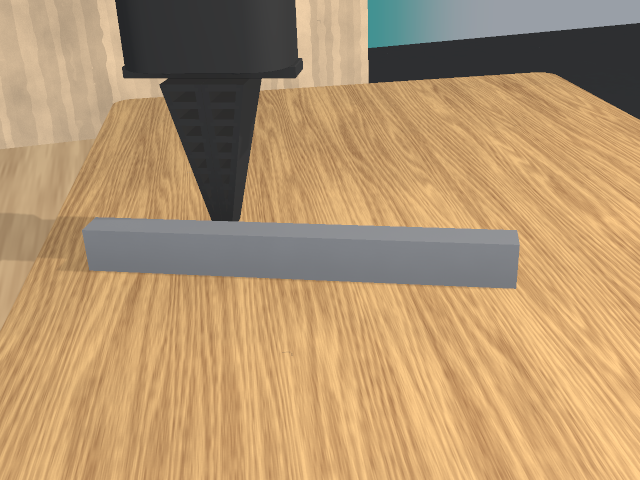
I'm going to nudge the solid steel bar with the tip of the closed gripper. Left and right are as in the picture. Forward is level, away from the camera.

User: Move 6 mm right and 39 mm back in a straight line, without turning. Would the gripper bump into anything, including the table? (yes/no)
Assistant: yes
